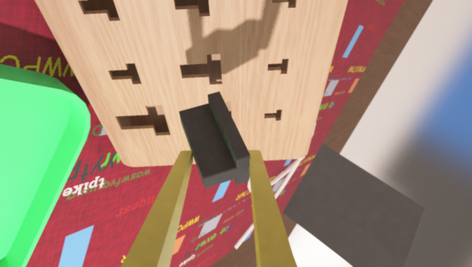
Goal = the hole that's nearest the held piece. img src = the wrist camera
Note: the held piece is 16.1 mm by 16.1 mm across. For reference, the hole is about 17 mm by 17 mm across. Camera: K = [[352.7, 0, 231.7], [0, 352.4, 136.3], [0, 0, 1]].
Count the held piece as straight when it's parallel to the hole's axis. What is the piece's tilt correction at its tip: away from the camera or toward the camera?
The tip needs 4° toward the camera.

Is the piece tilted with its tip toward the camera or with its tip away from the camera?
It's tilted 4° with its tip away from the camera.

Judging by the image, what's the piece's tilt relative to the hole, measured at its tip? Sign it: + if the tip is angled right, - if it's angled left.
-18°

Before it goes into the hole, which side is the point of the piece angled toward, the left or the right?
It's angled toward the left.
